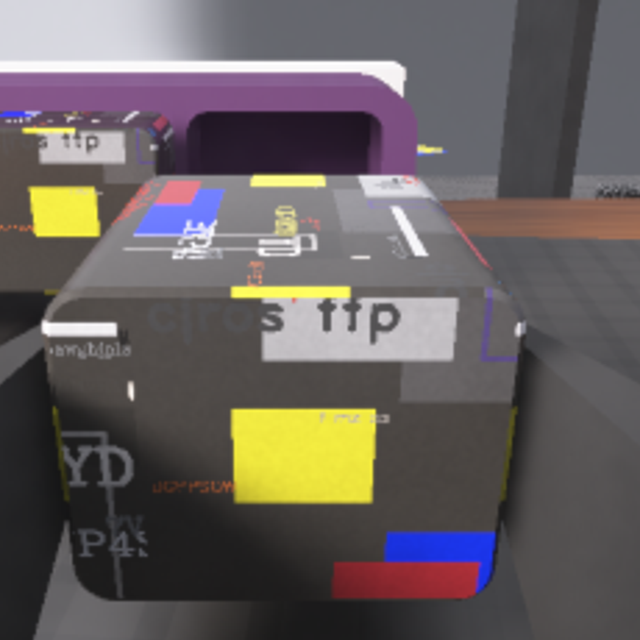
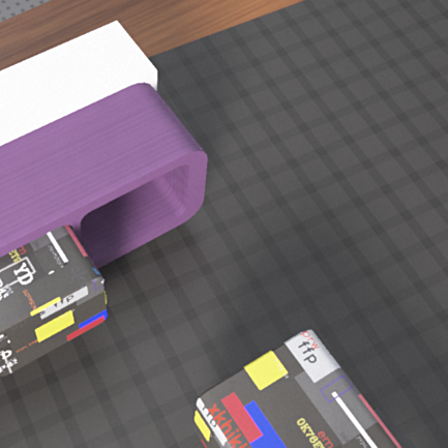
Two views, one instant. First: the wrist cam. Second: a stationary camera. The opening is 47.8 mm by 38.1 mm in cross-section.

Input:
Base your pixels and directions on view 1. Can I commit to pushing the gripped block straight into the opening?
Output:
Yes. It's lined up and straight, so guide it straight in.
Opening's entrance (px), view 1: [284, 191]
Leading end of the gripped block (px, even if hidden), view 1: [284, 288]
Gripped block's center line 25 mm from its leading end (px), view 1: [284, 343]
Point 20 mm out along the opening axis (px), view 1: [284, 209]
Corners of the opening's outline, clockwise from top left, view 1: [185, 111], [384, 111], [376, 265], [192, 265]
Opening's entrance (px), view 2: [136, 214]
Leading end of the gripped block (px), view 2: [250, 379]
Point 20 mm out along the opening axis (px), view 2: [163, 253]
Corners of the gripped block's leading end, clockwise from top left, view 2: [198, 395], [310, 326], [296, 365], [194, 428]
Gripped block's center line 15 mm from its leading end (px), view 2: [276, 415]
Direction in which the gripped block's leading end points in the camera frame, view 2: [-0.52, -0.70, 0.48]
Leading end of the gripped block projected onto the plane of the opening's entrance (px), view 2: [136, 214]
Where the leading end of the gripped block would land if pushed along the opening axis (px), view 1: [284, 191]
